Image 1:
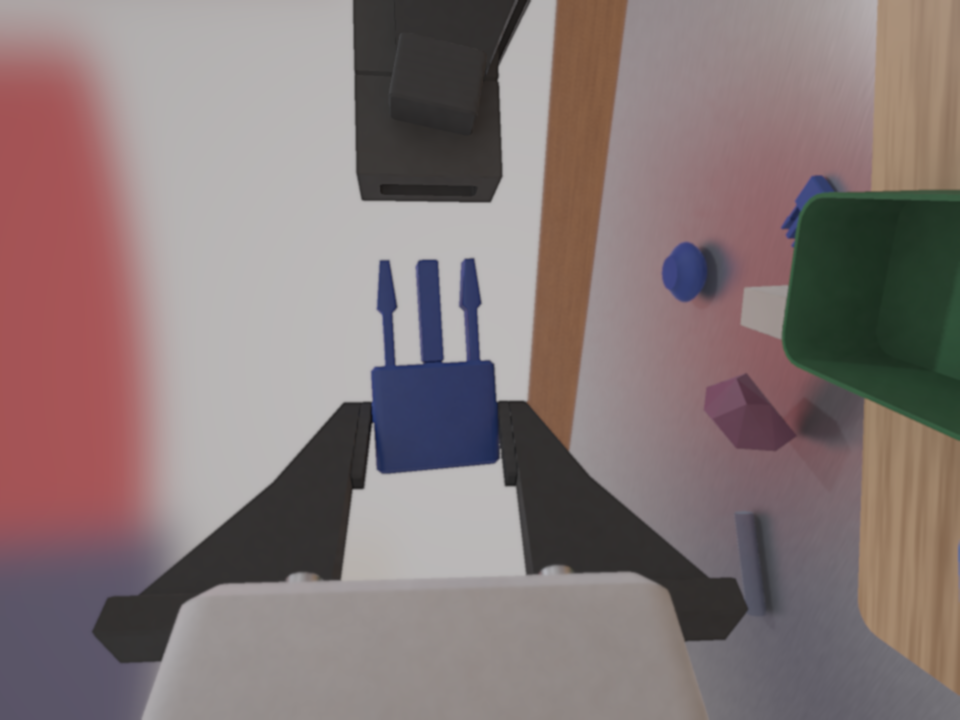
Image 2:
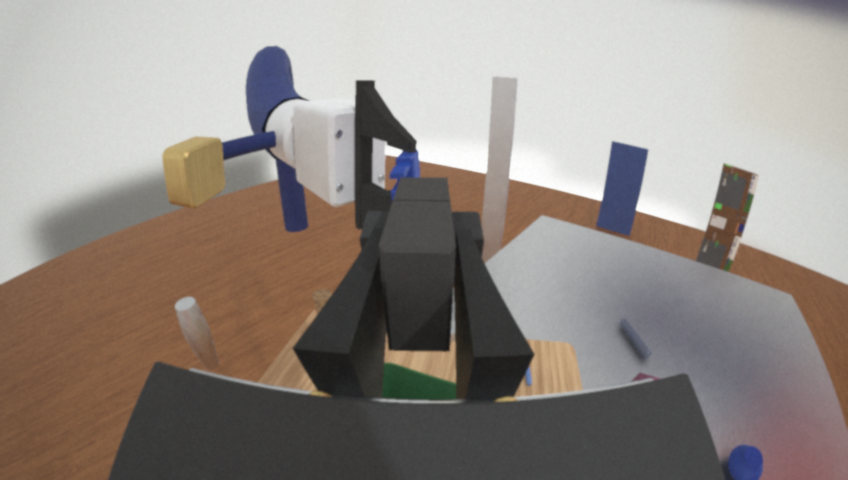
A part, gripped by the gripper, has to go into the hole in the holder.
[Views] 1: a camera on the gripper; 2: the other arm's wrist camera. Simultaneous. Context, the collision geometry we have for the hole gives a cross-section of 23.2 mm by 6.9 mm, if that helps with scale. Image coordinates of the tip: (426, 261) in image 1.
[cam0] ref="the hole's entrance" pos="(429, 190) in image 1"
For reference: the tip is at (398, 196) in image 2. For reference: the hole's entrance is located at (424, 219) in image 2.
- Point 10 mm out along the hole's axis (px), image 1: (430, 231)
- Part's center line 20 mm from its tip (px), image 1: (431, 353)
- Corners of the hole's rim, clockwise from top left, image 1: (379, 183), (478, 185), (474, 196), (380, 194)
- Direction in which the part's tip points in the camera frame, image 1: [-0.06, -1.00, 0.00]
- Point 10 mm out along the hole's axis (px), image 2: (424, 209)
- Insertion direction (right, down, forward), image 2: [-0.01, 0.45, -0.89]
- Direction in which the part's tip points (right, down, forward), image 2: [-0.08, 0.42, -0.91]
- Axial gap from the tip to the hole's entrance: 20.3 mm
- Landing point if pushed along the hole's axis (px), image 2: (392, 214)
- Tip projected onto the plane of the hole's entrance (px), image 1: (423, 170)
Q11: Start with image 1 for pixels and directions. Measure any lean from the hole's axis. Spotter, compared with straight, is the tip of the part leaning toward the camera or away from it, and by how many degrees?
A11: Toward the camera, 4°
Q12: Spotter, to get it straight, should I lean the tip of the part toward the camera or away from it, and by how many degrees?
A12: Away from the camera, 4°
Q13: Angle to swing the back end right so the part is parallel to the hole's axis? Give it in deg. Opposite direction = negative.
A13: -2
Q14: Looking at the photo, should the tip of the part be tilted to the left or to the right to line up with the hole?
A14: To the right.
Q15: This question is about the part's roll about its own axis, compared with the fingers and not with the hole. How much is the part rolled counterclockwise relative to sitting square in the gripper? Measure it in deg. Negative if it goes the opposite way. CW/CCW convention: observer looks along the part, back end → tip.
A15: -7
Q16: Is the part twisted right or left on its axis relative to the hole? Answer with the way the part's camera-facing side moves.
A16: Right
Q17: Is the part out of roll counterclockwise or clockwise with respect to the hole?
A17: Clockwise
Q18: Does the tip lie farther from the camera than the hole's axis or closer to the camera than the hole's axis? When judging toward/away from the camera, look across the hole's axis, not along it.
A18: Closer
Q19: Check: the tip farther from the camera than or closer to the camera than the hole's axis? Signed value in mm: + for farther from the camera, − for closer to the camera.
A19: -11.9
